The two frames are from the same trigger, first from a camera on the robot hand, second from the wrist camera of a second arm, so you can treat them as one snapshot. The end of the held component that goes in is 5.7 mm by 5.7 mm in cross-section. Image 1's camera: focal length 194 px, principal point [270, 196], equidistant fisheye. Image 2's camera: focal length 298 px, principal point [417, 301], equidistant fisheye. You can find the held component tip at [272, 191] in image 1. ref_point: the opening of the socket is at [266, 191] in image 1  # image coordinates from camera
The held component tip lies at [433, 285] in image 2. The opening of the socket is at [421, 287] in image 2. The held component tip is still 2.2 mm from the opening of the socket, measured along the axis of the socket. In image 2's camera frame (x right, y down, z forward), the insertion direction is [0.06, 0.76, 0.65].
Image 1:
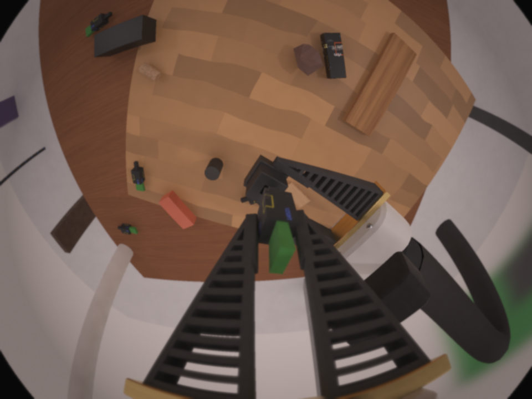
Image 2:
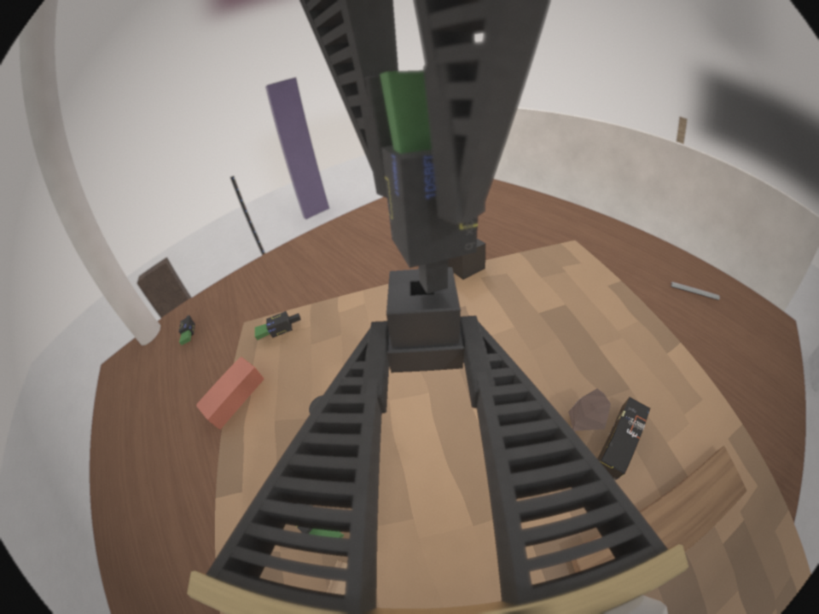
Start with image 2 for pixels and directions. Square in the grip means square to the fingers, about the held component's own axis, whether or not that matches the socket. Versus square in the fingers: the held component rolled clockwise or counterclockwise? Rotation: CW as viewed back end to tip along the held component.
clockwise
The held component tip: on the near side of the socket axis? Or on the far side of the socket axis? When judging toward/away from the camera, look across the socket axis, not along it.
near side
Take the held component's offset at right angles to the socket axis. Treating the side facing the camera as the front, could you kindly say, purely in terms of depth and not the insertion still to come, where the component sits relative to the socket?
In front of it
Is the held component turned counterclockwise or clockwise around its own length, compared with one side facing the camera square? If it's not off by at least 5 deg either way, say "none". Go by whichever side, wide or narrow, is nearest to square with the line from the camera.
counterclockwise
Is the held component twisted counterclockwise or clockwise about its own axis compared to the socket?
counterclockwise
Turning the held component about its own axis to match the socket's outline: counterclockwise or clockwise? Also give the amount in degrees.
18 deg clockwise
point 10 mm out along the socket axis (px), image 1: [267, 200]
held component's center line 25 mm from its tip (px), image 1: [276, 217]
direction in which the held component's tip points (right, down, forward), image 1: [-0.06, -0.53, 0.85]
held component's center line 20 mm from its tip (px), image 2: [431, 215]
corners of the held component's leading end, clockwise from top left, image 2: [419, 281], [439, 276], [447, 288], [427, 294]
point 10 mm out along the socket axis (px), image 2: [420, 256]
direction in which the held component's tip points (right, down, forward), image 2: [0.06, 0.76, 0.65]
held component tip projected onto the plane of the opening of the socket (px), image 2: [433, 291]
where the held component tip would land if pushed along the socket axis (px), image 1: [272, 189]
